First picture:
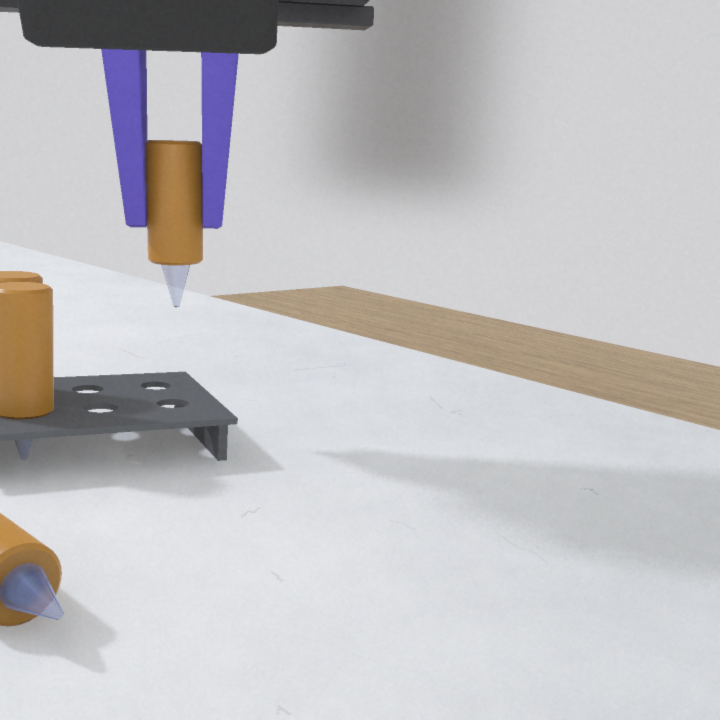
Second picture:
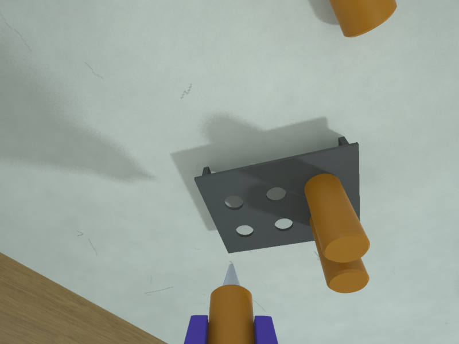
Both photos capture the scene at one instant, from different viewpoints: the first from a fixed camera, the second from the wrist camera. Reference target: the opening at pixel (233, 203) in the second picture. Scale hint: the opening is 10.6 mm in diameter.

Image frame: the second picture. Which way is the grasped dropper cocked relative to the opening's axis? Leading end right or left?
Left
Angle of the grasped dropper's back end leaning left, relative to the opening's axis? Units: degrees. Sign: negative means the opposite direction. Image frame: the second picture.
-2
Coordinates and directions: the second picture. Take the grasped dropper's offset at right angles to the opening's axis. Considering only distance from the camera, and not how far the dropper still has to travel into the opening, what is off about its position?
It is too far from the camera
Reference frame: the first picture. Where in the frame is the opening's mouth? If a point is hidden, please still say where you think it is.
x=172, y=403
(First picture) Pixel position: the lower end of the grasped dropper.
x=176, y=306
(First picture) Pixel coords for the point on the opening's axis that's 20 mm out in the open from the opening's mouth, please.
x=174, y=344
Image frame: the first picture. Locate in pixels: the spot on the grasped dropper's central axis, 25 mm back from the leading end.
x=175, y=232
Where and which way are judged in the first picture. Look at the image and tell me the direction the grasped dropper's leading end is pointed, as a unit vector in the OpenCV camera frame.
[-0.03, 0.97, 0.24]
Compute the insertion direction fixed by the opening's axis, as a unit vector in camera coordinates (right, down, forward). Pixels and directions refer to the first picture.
[-0.07, 0.97, 0.22]
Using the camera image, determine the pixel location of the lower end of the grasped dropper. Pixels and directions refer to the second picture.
x=231, y=264
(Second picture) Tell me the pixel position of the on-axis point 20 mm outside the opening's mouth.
x=232, y=231
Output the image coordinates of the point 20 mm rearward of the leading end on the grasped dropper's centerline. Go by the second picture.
x=231, y=306
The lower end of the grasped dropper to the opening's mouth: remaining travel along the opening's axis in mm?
30 mm
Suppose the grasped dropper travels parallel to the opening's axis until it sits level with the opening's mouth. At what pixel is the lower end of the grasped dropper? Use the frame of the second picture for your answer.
x=233, y=219
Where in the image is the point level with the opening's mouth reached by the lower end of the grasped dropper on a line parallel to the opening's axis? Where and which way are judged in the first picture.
x=174, y=393
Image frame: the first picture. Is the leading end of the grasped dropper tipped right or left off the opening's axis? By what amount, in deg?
2 deg right
